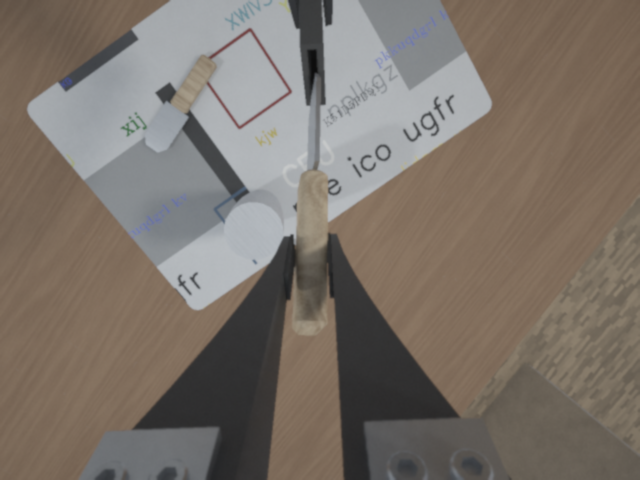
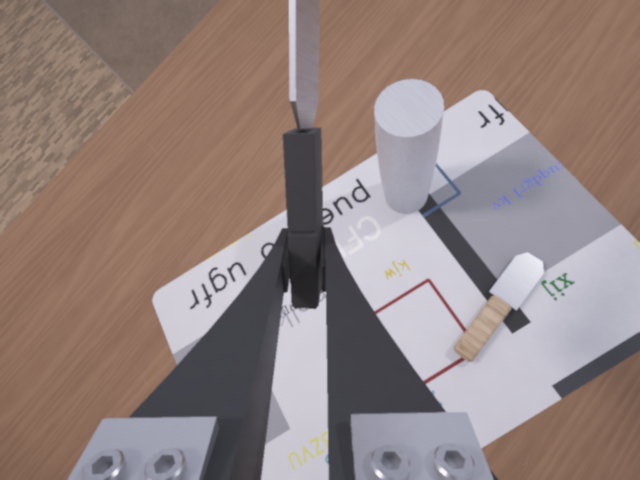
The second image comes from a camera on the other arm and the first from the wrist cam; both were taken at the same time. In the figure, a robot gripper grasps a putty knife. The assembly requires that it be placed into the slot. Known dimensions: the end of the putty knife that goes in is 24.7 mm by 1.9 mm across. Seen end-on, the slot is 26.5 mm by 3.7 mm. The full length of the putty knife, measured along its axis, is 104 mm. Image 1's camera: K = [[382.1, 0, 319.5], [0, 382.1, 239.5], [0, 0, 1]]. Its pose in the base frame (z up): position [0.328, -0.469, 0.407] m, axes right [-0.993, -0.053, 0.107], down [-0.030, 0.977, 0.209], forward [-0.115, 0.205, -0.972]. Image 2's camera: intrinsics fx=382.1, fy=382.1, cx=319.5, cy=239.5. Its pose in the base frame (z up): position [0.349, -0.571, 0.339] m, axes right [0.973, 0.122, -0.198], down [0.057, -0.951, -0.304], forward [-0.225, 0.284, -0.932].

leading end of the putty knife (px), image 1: (314, 85)
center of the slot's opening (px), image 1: (313, 77)
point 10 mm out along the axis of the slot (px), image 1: (314, 95)
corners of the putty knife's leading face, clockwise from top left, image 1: (315, 73), (318, 73), (313, 96), (311, 96)
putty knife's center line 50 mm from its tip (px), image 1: (312, 186)
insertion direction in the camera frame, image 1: [-0.02, -0.91, 0.42]
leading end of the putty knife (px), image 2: (305, 128)
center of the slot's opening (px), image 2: (304, 130)
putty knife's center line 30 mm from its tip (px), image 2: (305, 27)
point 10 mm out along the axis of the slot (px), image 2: (303, 97)
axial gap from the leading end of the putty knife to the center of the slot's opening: 0.4 mm
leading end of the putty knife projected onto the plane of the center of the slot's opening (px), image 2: (305, 129)
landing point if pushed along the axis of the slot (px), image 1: (314, 84)
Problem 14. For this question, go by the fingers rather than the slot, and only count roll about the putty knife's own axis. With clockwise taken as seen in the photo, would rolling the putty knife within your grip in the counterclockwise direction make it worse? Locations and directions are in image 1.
No
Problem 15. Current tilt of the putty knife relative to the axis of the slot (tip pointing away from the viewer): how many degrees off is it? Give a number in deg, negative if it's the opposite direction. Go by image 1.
-2
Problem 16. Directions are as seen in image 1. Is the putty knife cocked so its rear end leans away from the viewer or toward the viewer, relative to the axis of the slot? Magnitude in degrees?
away, 2°
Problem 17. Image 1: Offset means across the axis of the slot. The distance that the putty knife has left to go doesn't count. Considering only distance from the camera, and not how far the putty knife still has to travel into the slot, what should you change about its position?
Move it closer to the camera
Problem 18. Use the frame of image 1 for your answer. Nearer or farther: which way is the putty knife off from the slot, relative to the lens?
Farther
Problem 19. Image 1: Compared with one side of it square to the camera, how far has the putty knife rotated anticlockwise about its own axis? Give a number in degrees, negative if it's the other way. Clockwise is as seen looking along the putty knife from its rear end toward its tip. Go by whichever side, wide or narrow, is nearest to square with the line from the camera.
-7
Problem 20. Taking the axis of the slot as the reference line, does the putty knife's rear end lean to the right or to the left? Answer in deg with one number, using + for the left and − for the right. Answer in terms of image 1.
2
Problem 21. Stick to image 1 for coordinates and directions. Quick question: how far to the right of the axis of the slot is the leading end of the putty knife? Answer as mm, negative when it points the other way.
0.2
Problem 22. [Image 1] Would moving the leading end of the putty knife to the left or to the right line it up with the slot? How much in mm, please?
left, 0.2 mm
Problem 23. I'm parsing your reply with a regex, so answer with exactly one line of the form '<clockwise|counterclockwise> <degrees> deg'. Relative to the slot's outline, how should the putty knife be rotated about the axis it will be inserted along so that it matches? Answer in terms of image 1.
counterclockwise 11 deg
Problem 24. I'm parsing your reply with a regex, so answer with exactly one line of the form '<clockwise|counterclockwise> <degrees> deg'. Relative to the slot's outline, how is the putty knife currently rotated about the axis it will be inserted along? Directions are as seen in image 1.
clockwise 11 deg
